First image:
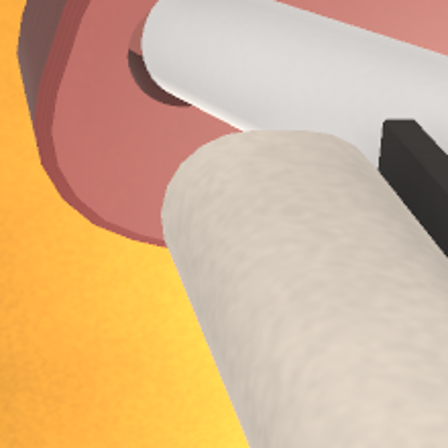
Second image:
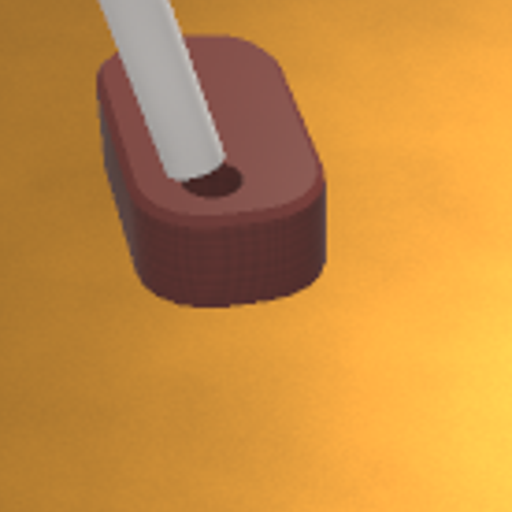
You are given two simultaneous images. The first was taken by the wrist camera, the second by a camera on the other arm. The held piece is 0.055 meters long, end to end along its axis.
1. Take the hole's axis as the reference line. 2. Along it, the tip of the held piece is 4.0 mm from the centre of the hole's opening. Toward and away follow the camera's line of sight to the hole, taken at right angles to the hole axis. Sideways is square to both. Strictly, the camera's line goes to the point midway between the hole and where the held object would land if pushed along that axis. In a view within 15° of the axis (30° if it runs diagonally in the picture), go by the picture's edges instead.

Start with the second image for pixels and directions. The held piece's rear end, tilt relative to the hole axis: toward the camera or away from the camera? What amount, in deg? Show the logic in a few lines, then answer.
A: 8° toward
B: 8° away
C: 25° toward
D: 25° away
If it were straight, the held piece would be seen about 56° from end-on
It's seen about 64° from end-on
Its rear end leans 64 - 56 = 8° away from the camera, so its tip points toward the camera
So: B
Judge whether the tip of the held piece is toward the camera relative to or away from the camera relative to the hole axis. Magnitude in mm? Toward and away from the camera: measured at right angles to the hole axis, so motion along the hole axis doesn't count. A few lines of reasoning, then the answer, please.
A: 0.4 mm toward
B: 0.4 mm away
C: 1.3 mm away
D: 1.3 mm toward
The second image: tip at x=195, y=163, hole at x=212, y=179
The first image: tip at x=198, y=39, hole at x=187, y=52
Let g be the gap along the axis, d the offset away from the second image's camera, and s the offset to the right in the second image
s ≈ -2.5 mm
In the second image it looks 2.6 mm out along the axis: 0.82 g + 0.57 d = 2.6
In the first image it looks 1.2 mm across the axis (right is positive): 0.61 d - 0.79 s = 1.2
Solving: g = 4.1 mm, d = -1.3 mm
So: D
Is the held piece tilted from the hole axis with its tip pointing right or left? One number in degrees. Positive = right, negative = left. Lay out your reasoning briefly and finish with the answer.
Tip at x=195, y=163
20 mm back along its center line: x=151, y=46
If it were straight, that would be at x=188, y=49
The difference has a component of 36.8 px left
At about 6.84 px/mm, that's 36.8 / 6.84 = 5.4 mm
Its rear end leans asin(5.4 / 20) = 16° that way, so its tip points right
So: +16
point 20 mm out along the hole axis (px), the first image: x=244, y=164
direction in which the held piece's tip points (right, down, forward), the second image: [0.21, 0.73, 0.65]
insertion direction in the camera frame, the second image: [-0.08, 0.68, 0.72]
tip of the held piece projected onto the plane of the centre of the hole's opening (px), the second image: x=196, y=184
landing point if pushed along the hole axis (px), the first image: x=188, y=21
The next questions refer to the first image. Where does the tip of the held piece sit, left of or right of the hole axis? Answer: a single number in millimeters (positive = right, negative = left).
+1.2
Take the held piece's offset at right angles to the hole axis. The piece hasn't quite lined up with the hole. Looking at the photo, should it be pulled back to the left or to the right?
It should be pulled back to the left.
